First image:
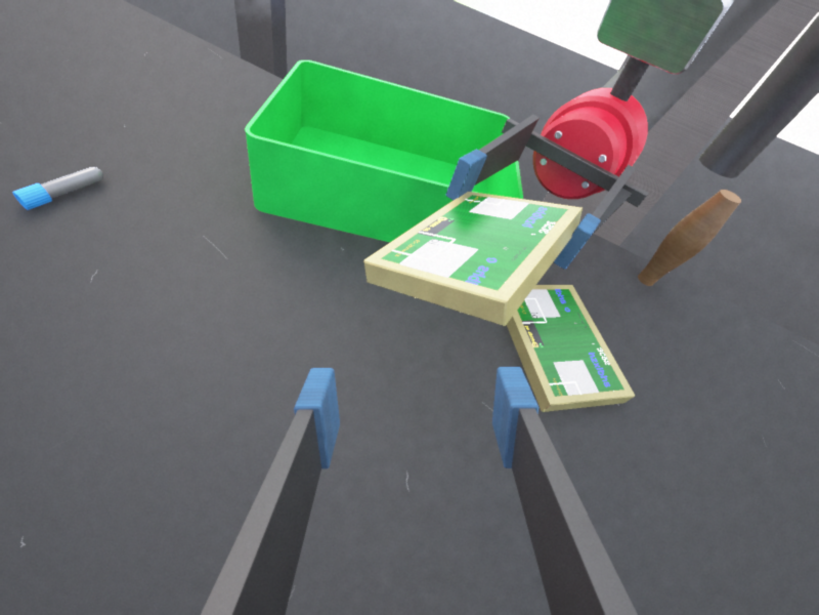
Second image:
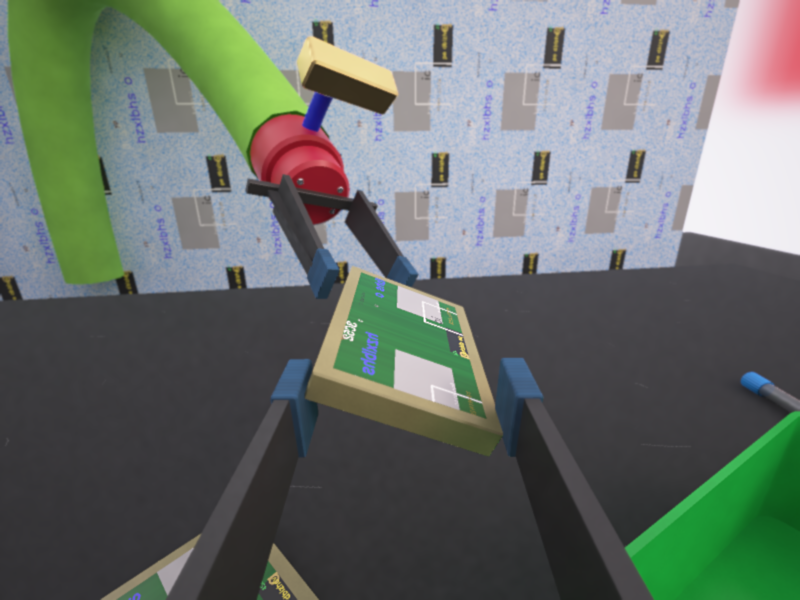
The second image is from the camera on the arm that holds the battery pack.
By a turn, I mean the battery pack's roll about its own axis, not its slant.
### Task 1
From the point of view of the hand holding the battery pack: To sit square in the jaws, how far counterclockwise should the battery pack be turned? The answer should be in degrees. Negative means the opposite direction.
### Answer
23

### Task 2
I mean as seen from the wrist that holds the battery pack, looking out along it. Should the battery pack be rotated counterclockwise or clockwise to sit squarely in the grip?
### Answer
counterclockwise
